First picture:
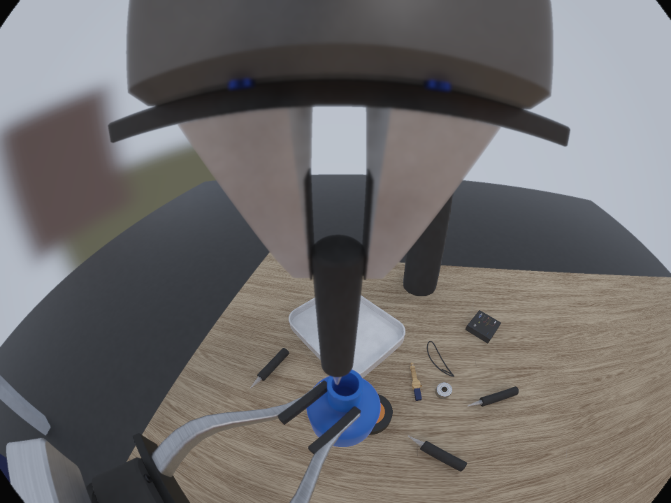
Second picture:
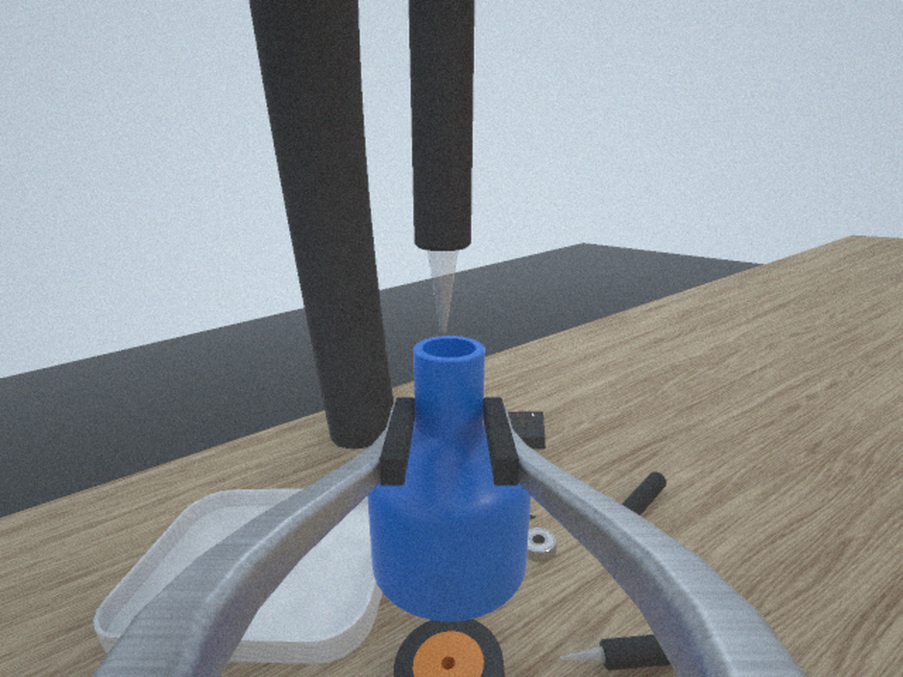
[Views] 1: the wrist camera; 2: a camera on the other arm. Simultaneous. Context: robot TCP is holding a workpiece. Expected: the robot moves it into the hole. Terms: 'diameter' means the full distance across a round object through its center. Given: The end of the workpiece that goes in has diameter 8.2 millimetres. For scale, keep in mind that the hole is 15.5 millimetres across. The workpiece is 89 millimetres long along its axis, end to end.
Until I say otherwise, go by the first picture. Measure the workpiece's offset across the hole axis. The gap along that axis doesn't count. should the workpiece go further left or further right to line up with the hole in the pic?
further right

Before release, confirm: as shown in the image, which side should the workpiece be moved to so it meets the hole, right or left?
Right

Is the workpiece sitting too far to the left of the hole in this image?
Yes

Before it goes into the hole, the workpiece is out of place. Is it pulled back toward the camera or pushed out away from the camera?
Pulled back

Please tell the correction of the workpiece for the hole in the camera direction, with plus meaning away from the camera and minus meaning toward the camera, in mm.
+3 mm

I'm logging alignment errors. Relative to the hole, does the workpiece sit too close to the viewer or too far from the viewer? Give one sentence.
It sits too close to the viewer.
